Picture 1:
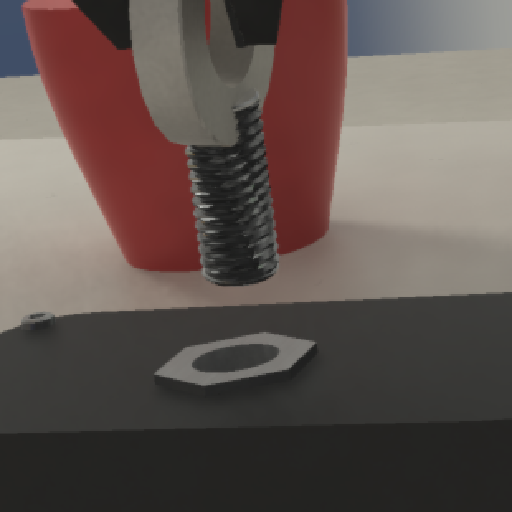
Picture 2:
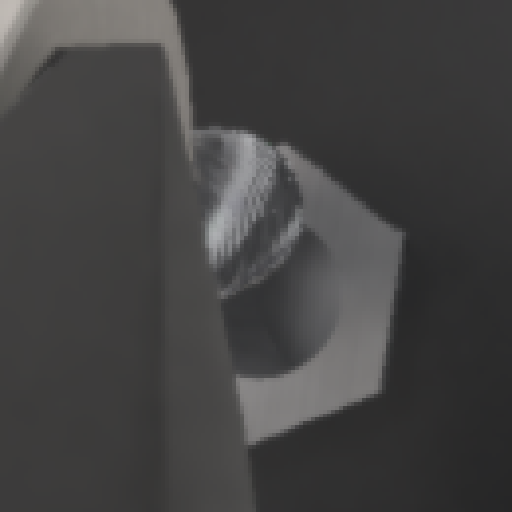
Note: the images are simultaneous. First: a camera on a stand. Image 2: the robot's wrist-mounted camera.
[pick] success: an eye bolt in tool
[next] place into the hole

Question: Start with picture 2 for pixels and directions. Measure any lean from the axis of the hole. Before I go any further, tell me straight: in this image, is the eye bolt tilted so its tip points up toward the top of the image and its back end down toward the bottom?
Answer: Yes
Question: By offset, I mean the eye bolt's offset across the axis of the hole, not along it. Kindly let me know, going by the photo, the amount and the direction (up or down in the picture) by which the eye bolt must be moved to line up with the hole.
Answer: Down, 5 mm
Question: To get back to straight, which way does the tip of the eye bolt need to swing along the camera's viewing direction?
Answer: Toward the camera
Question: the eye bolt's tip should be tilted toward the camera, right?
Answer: yes
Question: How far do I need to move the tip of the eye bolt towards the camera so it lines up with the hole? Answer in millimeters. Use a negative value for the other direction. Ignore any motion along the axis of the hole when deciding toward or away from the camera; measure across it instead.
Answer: 0
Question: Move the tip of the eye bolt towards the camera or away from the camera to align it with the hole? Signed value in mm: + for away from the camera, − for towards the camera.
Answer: 0
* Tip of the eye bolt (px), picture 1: x=241, y=271
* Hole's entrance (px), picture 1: x=235, y=357
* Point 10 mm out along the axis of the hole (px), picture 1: x=222, y=280
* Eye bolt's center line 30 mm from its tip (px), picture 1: x=211, y=39
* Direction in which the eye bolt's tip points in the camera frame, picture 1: [0.07, 0.87, 0.48]
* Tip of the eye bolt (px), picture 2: x=226, y=206
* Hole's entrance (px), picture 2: x=260, y=295
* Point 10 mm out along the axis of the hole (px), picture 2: x=204, y=292
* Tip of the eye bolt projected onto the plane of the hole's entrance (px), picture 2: x=278, y=216
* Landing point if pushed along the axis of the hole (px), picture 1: x=253, y=344
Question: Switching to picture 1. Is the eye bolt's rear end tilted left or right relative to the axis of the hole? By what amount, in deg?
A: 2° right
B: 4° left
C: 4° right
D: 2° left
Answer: A
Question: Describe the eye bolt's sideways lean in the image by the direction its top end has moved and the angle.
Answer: Right, 2°
